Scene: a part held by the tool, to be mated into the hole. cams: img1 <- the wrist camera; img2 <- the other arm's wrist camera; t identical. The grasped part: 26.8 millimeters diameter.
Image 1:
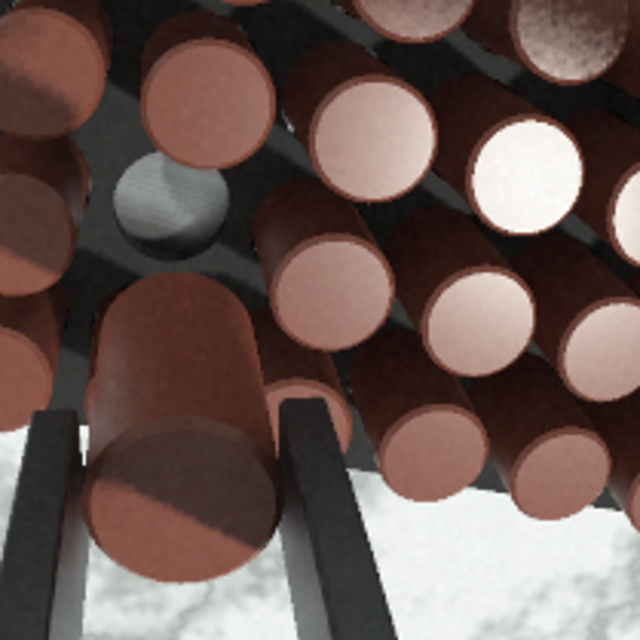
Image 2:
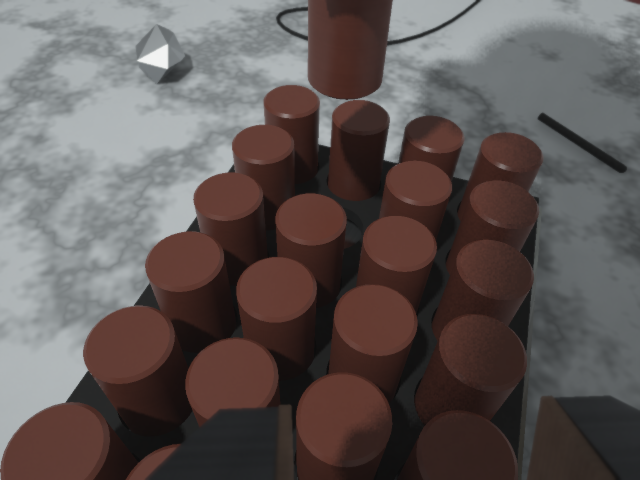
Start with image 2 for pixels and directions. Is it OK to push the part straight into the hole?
Yes. It's lined up and straight, so push it straight in.
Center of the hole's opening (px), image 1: [171, 206]
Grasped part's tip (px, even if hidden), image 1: [176, 340]
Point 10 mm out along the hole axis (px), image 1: [172, 219]
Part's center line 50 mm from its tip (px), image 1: [182, 502]
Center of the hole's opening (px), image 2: [333, 226]
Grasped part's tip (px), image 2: [344, 80]
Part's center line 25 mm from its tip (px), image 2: [349, 10]
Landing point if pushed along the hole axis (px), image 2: [333, 226]
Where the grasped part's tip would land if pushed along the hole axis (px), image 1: [170, 207]
